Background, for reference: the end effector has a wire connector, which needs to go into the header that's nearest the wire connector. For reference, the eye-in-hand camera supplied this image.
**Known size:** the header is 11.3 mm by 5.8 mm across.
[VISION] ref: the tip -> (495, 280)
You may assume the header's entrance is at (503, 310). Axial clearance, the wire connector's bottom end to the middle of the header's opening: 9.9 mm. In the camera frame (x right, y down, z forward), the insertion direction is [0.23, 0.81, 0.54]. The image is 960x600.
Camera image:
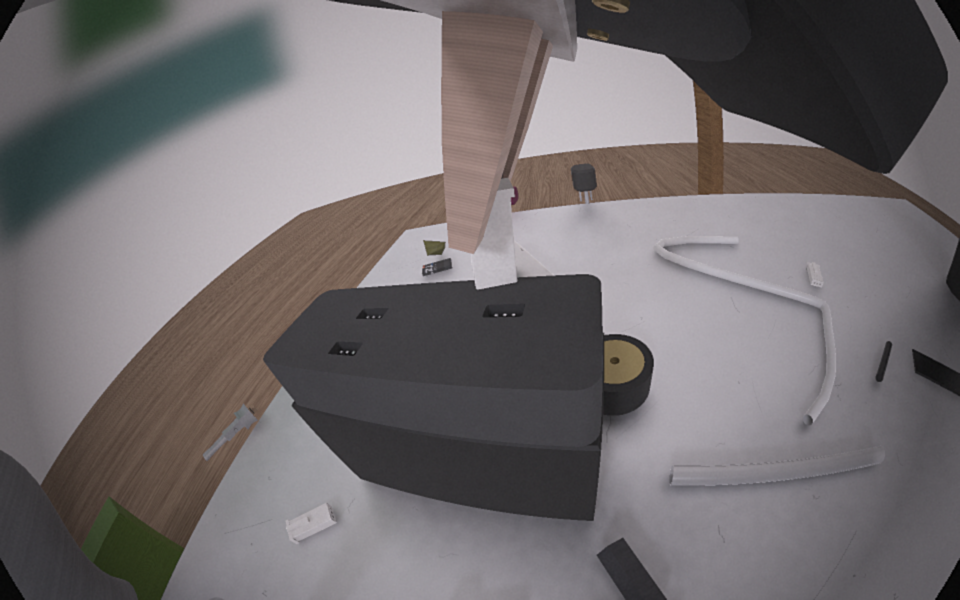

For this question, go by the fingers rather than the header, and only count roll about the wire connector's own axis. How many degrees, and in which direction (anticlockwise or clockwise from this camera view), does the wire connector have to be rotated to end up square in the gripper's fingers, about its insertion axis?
22.4°, clockwise

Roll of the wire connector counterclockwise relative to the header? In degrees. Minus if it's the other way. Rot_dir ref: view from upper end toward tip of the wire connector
+21.7

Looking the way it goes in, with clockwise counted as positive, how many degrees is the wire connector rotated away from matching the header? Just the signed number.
-21.7

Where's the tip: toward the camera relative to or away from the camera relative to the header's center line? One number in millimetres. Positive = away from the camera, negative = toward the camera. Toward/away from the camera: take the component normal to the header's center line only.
0.0

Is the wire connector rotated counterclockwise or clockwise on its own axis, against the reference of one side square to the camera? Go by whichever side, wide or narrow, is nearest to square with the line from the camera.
counterclockwise

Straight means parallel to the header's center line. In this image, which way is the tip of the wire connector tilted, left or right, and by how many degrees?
Left, 4.9 degrees

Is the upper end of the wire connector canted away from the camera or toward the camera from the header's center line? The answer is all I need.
toward

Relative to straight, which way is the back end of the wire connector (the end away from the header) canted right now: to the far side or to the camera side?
Camera side
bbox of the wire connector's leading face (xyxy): [474, 270, 517, 290]
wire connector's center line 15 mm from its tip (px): (488, 231)
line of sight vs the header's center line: 54.6°
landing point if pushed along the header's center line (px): (503, 310)
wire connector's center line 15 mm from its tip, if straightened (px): (481, 226)
